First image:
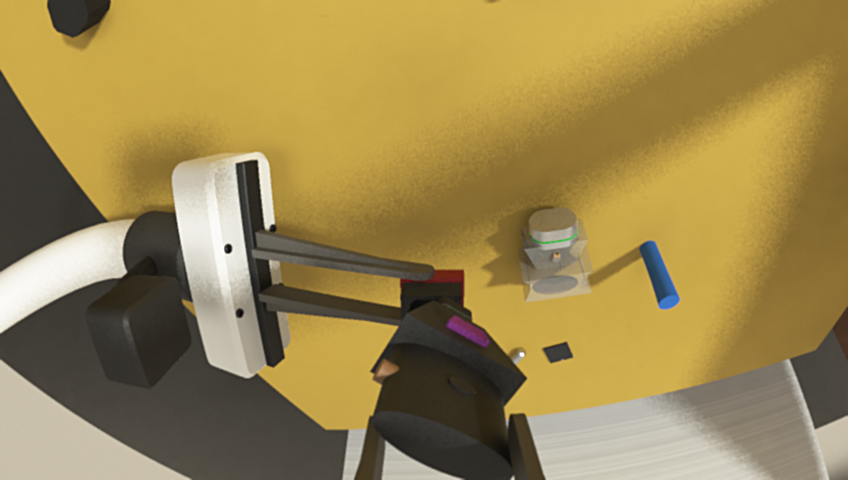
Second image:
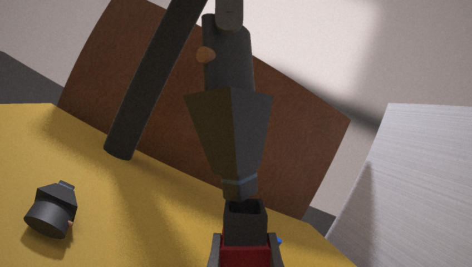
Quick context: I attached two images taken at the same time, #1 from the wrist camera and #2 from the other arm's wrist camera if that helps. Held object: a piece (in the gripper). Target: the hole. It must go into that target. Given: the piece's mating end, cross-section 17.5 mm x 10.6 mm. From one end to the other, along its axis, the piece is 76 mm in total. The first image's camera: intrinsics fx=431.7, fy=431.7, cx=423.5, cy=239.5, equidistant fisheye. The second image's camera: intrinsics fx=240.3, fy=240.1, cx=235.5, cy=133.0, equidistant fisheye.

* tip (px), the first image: [451, 313]
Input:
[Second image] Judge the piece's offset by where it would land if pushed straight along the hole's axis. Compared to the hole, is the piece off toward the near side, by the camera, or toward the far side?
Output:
Toward the far side, 7.7 mm.
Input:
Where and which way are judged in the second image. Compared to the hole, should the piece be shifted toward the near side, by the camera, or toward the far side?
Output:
Toward the near side, 7.7 mm.
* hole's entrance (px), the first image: [430, 314]
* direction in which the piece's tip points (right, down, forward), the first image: [0.07, -0.24, 0.97]
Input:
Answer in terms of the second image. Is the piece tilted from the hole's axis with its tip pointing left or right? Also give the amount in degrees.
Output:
3.9 deg right
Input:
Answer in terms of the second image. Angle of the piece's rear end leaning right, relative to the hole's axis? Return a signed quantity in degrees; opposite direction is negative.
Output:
-3.9
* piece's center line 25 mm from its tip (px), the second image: [236, 140]
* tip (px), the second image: [239, 196]
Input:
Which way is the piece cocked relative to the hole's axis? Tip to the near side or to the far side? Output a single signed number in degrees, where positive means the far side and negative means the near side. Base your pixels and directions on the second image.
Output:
1.0
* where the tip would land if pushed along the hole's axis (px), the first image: [451, 311]
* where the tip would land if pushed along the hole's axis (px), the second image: [239, 201]
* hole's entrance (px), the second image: [244, 206]
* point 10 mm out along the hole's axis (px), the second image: [244, 183]
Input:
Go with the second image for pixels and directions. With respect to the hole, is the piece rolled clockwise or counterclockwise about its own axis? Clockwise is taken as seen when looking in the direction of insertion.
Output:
clockwise
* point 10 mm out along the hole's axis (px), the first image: [429, 327]
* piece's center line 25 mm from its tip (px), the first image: [449, 344]
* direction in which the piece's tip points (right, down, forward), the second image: [0.07, 1.00, 0.02]
